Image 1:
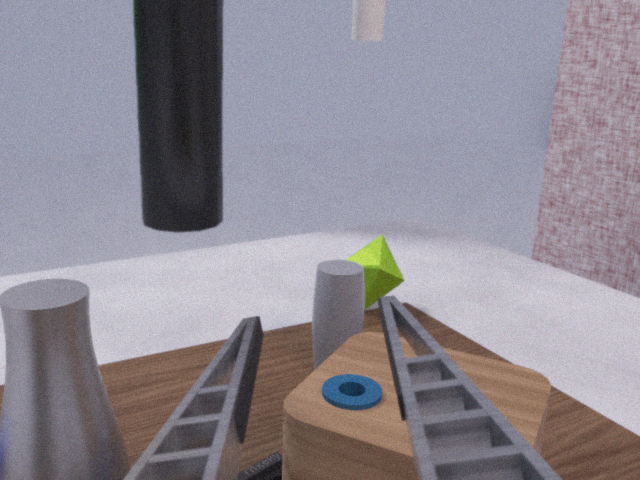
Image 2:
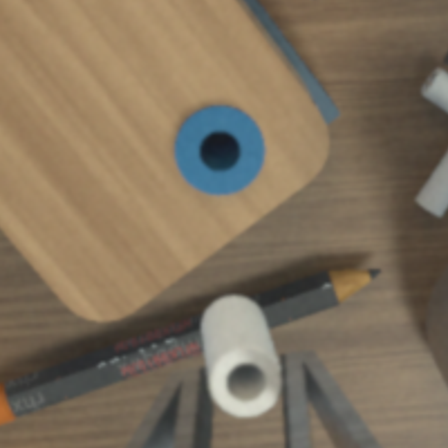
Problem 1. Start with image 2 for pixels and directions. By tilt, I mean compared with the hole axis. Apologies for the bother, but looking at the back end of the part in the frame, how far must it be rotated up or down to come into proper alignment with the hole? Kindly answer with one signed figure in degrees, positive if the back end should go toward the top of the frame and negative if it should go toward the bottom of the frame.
-3.9°
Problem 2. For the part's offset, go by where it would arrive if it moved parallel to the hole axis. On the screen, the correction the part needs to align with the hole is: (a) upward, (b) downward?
(a) upward
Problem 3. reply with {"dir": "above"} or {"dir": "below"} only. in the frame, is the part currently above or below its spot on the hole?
{"dir": "below"}
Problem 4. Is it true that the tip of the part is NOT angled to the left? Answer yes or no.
no
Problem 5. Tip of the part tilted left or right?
Left
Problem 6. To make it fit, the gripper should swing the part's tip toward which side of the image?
Right
